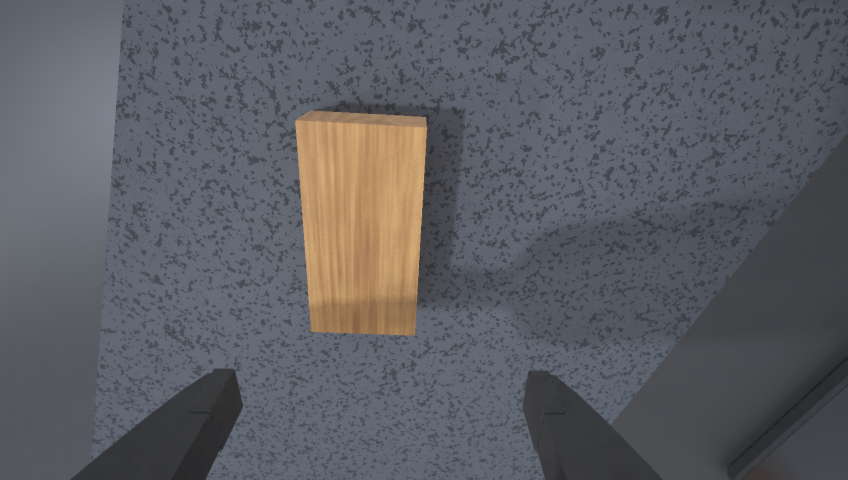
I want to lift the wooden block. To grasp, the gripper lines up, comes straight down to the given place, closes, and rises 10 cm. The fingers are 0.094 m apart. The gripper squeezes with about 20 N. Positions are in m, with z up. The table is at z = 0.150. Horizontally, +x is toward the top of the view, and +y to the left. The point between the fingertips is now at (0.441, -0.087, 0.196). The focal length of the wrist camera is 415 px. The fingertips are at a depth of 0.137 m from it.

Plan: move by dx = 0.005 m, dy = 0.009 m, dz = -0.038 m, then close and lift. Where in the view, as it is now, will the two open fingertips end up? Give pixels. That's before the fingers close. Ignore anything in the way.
(252, 308) and (483, 310)

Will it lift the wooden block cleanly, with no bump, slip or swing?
Yes

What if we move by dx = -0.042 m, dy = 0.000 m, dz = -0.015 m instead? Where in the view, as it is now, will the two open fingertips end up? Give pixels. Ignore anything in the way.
(274, 437) and (505, 438)
